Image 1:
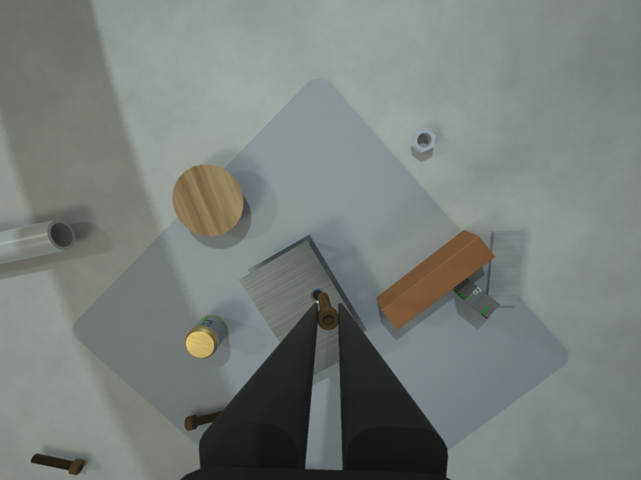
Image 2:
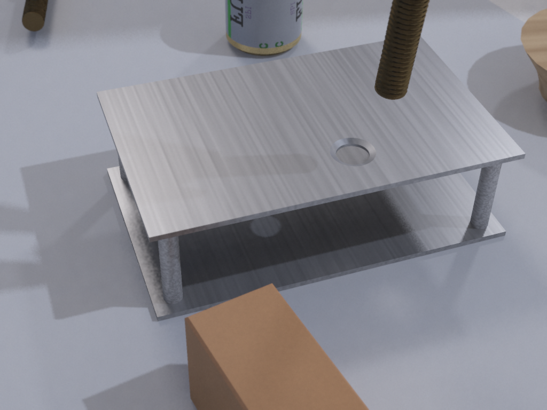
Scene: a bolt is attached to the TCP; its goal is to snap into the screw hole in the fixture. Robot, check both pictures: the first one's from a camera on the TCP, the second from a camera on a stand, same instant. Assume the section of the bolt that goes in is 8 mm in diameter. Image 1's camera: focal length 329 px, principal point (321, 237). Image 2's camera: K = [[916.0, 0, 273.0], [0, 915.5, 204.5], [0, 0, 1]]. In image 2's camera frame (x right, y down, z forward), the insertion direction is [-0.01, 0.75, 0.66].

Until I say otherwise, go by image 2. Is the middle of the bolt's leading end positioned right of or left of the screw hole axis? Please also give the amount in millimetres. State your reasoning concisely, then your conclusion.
Tip at (390, 89), screw hole at (352, 151)
Gap along the axis ≈ 23.4 mm
Pushed straight in, it lands at (381, 166)
Its miss has a component of 29.7 px right
Scale that way ≈ 3.92 px/mm
Offset = 29.7 / 3.92 = 7.6 mm
=> Right, 7.6 mm
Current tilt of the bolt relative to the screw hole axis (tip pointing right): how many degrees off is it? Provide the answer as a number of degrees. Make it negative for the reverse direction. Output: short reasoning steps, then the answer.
Tip at (390, 89)
20 mm back along its center line: (406, 20)
If it were straight, that would be at (399, 14)
The difference has a component of 7.5 px right
At about 4.55 px/mm, that's 7.5 / 4.55 = 1.6 mm
Its rear end leans asin(1.6 / 20) = 5° that way, so its tip points left
=> -5
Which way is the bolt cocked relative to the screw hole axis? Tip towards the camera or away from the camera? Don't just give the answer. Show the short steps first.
If it were straight, the bolt would be seen about 56° from end-on
It's seen about 51° from end-on
Its rear end leans 56 - 51 = 5° towards the camera, so its tip points away from the camera
=> Away
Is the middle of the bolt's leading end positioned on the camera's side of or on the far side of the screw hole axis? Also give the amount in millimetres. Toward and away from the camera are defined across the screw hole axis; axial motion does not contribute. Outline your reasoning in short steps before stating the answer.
Image 2: tip at (390, 89), screw hole at (352, 151)
Image 1: tip at (323, 297), screw hole at (318, 295)
Let g be the gap along the axis, d the offset away from image 2's camera, and s the offset to the right in image 2
s ≈ 7.6 mm
In image 2 it looks 15.4 mm out along the axis: 0.79 g + 0.61 d - 0.01 s = 15.4
In image 1 it looks 3.7 mm across the axis (right is positive): -0.99 d - 0.16 s = 3.7
Solving: g = 23.4 mm, d = -5.0 mm
=> Camera's side, 5.0 mm
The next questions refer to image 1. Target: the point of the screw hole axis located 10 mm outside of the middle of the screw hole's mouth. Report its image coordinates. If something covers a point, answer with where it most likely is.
(317, 300)
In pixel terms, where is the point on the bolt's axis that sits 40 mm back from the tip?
(327, 316)
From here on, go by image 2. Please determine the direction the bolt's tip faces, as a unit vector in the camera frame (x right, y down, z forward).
[-0.08, 0.67, 0.73]
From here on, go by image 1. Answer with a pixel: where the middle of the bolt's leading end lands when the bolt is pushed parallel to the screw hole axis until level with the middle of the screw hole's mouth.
(323, 286)
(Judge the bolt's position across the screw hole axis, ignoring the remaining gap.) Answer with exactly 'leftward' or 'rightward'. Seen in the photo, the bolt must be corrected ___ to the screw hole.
leftward
